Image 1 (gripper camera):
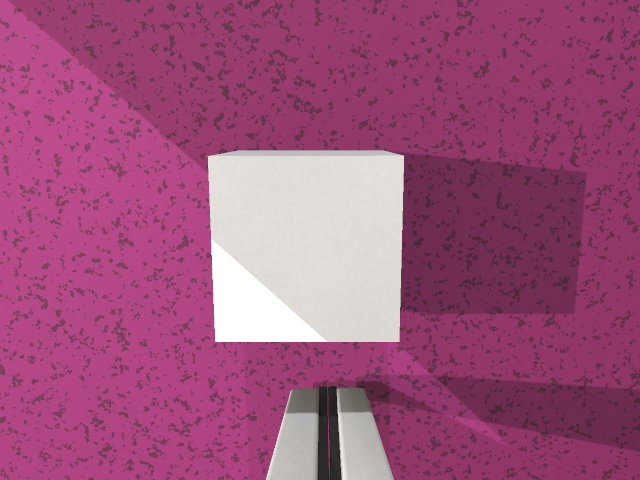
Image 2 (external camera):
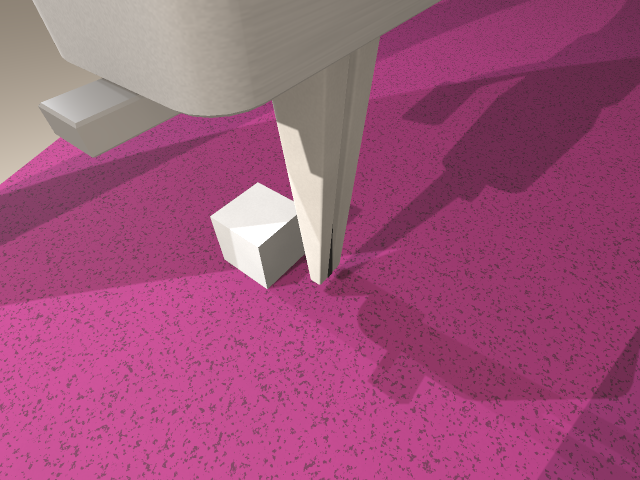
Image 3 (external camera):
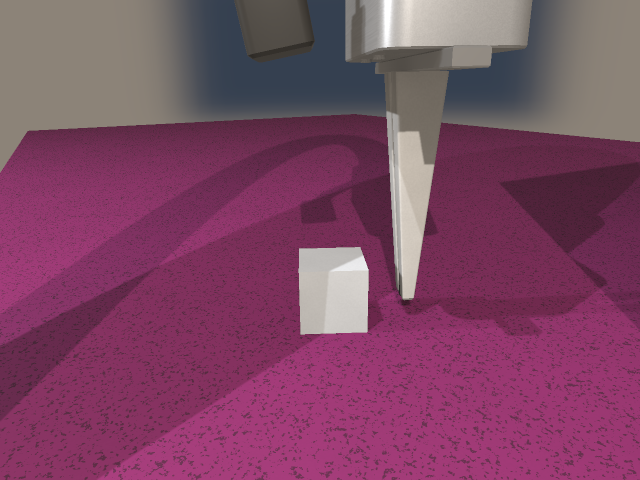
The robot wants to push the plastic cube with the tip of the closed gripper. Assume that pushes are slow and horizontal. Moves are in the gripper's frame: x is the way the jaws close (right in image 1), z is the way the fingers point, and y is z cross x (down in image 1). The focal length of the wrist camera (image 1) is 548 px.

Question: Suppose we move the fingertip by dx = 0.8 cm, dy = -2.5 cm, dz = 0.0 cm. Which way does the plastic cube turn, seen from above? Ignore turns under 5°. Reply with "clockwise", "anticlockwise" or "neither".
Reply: anticlockwise
